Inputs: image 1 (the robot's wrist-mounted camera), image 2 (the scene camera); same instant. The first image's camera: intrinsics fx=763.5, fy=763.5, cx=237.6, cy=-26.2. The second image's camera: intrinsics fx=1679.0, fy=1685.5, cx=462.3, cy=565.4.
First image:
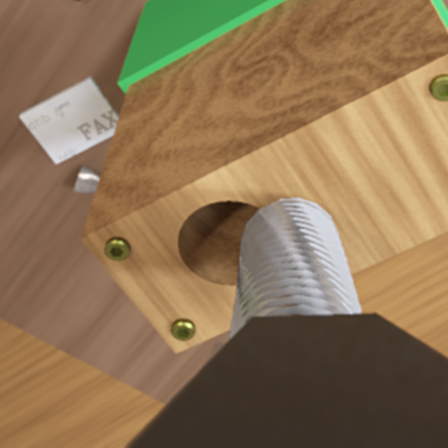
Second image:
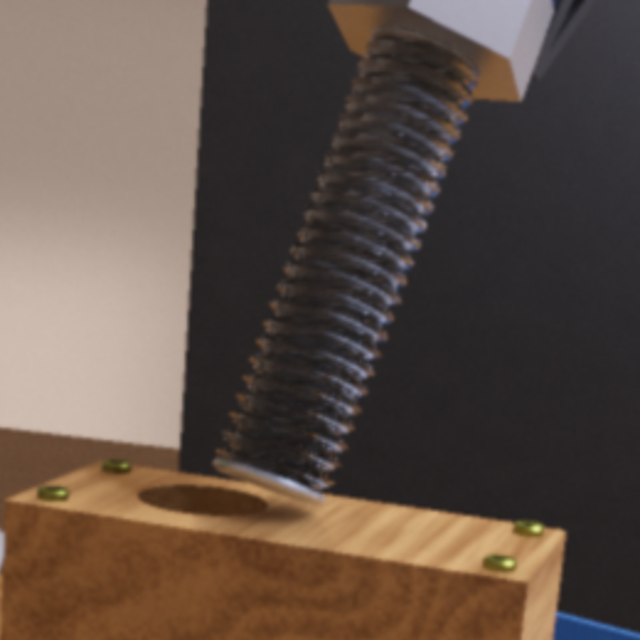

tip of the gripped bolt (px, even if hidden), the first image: (291, 246)
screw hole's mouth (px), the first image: (230, 244)
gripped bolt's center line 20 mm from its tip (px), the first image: (293, 286)
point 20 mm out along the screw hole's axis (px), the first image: (226, 320)
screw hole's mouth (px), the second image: (203, 499)
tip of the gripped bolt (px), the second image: (267, 487)
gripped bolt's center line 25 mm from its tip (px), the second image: (320, 342)
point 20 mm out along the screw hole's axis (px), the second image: (210, 380)
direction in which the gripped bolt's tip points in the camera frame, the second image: [-0.34, 0.94, -0.05]
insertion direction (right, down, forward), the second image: [-0.10, 0.96, 0.26]
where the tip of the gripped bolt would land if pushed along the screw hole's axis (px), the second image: (265, 514)
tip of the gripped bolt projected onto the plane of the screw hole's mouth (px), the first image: (290, 231)
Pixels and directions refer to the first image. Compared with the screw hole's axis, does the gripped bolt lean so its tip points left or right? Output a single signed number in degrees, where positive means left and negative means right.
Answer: -1
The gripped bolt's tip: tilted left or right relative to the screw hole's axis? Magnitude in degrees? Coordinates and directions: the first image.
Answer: right, 1 deg
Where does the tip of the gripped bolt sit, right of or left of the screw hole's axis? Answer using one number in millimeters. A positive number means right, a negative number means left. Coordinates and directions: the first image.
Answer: 12.2
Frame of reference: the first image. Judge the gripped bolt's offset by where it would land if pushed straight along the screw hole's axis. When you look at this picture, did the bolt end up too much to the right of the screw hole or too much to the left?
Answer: right
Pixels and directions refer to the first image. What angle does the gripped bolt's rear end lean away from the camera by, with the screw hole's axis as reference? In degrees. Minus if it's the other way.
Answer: -22
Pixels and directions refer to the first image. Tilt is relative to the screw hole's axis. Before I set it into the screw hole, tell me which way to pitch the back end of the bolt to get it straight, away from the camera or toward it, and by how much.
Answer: Away from the camera by 22°
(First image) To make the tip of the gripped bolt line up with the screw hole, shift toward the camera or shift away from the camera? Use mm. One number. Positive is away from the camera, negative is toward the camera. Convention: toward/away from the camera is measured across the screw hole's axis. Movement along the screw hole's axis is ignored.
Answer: 3.2
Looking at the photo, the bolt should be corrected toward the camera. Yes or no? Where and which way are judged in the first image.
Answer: No
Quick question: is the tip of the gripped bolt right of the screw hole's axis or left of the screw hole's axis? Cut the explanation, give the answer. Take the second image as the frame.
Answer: right
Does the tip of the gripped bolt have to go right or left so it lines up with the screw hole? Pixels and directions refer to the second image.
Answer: left
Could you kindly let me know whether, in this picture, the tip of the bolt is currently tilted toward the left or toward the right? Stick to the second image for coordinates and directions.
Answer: The tip is tilted toward the left.
